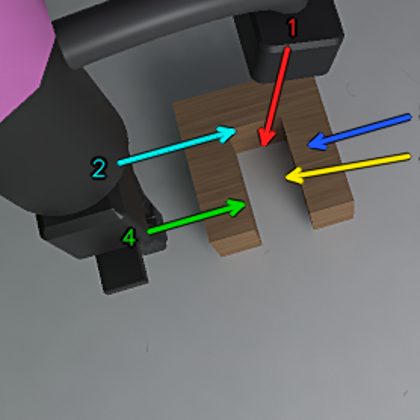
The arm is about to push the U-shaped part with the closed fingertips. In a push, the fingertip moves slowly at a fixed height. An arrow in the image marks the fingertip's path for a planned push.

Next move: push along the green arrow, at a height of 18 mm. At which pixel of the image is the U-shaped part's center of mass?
(263, 155)

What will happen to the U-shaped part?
It slides, and turns counterclockwise by about 15° (seen from above).
